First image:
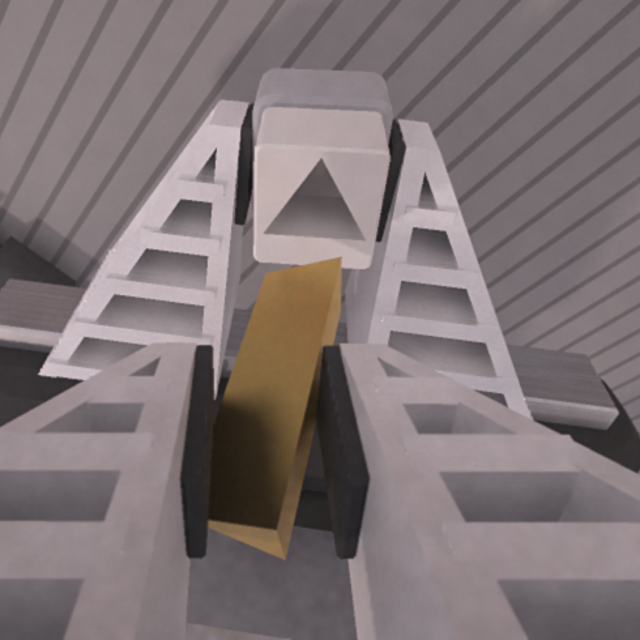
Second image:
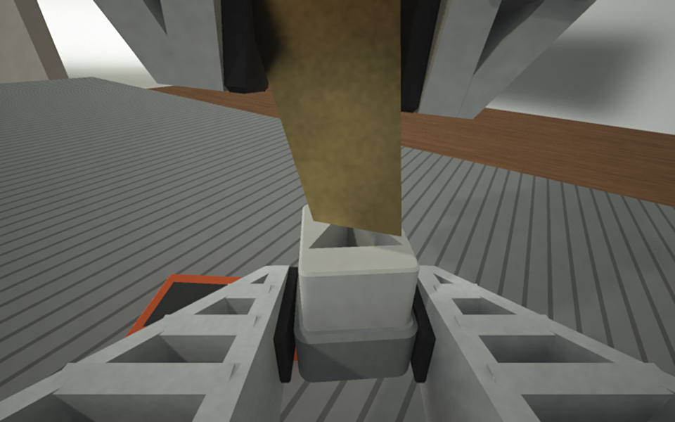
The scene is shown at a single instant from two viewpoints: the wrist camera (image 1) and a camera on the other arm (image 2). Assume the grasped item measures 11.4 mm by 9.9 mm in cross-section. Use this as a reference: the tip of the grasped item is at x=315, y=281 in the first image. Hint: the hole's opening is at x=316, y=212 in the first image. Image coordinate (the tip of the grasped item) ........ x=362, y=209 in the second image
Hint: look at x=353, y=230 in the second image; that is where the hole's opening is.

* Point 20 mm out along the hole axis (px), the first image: x=313, y=320
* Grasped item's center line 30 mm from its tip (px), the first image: x=248, y=532
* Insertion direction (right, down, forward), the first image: [0.11, -0.61, 0.79]
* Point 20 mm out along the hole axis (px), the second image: x=358, y=98
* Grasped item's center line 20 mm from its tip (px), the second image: x=338, y=36
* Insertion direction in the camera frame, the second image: [0.00, 0.85, 0.52]
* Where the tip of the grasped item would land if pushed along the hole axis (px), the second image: x=360, y=253
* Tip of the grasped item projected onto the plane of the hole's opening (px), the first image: x=316, y=246
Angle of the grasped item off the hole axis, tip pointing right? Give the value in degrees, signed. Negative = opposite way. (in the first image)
+11
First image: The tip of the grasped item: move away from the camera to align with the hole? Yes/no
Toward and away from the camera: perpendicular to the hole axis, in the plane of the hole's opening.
No
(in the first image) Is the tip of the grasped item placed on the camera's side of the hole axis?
No
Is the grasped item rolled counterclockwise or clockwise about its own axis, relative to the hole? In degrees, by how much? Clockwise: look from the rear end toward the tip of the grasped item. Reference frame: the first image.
Clockwise, 26°
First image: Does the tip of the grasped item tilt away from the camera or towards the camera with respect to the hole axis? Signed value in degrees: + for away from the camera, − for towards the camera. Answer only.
-12
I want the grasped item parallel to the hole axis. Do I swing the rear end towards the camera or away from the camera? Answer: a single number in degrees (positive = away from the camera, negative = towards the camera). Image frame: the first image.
-12
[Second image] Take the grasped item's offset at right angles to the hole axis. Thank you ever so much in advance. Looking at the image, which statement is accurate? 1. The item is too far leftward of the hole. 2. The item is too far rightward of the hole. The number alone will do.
2
